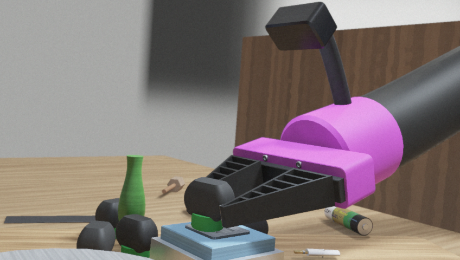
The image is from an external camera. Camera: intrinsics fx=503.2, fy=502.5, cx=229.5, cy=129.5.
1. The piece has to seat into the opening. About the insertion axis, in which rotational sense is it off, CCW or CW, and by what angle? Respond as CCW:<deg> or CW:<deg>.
CCW:21.3

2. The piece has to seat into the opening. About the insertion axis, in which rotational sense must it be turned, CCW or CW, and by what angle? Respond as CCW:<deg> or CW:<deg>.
CW:21.3

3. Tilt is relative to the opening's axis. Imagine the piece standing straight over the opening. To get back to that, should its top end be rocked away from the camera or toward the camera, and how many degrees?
Away from the camera, 5.1 degrees.

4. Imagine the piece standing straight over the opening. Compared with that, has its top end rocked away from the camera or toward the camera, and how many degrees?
Toward the camera, 5.1 degrees.

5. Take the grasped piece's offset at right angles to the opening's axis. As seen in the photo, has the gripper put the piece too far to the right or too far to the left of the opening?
It has put it too far to the left.

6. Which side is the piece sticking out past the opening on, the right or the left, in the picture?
left

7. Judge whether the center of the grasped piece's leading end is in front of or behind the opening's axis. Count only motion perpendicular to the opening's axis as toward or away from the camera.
In front

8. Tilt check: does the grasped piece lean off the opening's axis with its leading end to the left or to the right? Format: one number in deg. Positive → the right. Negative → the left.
0.2

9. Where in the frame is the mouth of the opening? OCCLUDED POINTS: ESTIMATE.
(217, 228)

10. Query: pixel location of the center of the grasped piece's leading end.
(207, 226)

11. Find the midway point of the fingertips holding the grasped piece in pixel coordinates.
(205, 210)

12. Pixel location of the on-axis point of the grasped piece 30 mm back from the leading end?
(210, 182)

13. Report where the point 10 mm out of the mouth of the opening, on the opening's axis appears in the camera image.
(218, 213)

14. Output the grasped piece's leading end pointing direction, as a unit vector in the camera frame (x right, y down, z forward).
[-0.07, 0.99, 0.15]

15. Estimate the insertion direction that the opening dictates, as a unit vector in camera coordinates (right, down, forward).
[-0.07, 1.00, 0.06]

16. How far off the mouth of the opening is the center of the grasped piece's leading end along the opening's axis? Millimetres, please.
3.3 mm

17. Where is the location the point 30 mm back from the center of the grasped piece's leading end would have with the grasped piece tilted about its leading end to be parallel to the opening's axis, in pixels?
(210, 181)

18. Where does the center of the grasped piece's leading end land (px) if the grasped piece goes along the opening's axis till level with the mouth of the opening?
(207, 231)
